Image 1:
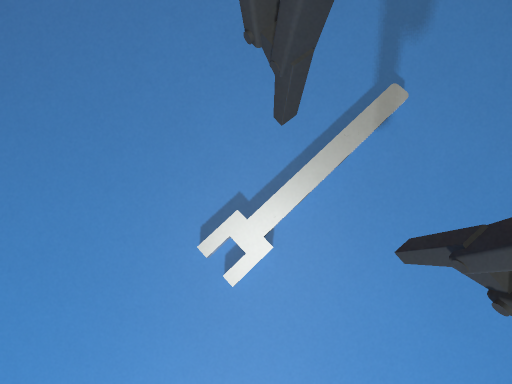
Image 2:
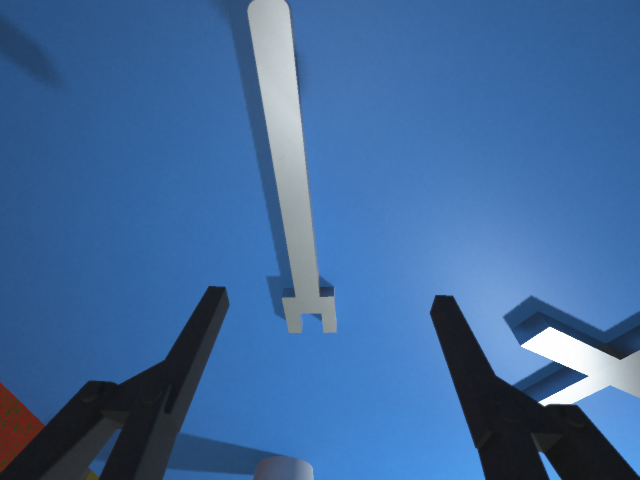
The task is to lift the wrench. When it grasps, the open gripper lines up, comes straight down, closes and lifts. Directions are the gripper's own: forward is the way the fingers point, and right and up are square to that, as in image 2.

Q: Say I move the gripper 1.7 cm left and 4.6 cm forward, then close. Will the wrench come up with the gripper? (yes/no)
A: yes
